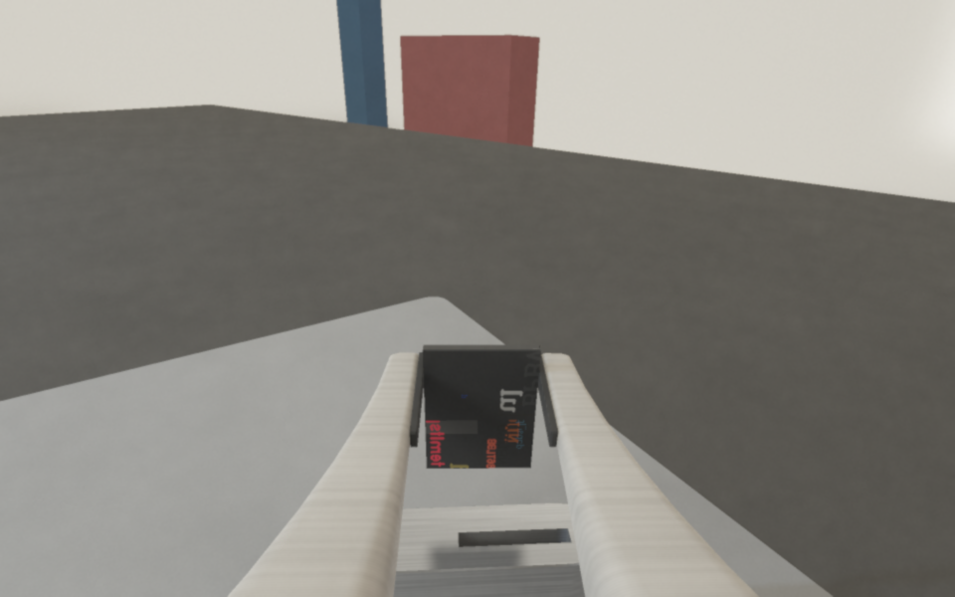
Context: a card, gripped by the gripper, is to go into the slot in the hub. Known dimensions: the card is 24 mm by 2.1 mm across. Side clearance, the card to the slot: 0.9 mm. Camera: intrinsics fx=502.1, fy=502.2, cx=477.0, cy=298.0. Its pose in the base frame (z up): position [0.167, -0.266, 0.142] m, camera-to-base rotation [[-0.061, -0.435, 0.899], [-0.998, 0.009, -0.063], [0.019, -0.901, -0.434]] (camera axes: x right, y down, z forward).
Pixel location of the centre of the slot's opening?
(514, 537)
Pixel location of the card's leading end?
(478, 465)
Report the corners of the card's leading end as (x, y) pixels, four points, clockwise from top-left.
(427, 462), (529, 462), (530, 468), (426, 469)
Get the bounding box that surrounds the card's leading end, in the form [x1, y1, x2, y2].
[426, 462, 530, 469]
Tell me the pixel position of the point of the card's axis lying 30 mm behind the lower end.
(481, 355)
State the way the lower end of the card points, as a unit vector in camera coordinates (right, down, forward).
[-0.02, 0.90, 0.43]
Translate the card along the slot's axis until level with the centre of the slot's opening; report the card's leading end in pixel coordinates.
(477, 508)
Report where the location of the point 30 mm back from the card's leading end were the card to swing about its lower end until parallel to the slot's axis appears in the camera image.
(481, 355)
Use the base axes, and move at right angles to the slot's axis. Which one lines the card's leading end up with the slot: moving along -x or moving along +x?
-x
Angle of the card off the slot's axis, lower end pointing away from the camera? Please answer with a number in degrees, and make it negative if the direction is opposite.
0
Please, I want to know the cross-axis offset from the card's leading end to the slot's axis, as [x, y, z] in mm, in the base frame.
[-8.5, -8.0, 0.0]
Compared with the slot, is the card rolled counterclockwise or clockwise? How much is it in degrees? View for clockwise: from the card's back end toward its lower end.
Clockwise, 2°
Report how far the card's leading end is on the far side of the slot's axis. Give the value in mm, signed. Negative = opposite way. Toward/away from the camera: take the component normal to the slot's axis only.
7.3
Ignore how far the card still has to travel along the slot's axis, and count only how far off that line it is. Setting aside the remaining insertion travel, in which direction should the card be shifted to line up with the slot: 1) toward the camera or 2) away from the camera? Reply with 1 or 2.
1
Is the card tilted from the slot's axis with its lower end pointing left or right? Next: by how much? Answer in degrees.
0°
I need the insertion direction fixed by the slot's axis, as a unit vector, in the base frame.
[0.00, 0.00, -1.00]
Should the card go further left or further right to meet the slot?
right
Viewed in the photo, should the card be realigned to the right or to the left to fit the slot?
Right
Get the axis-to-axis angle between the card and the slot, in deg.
0°
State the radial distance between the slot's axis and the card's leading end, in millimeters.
11.6 mm
